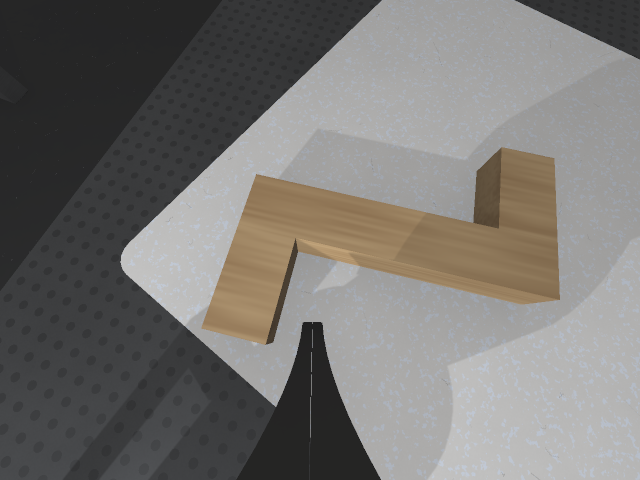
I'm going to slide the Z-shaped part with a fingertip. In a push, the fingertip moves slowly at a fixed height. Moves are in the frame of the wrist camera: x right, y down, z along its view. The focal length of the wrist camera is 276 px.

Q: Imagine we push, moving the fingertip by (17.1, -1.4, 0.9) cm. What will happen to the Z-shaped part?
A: It slides along with almost no turn.
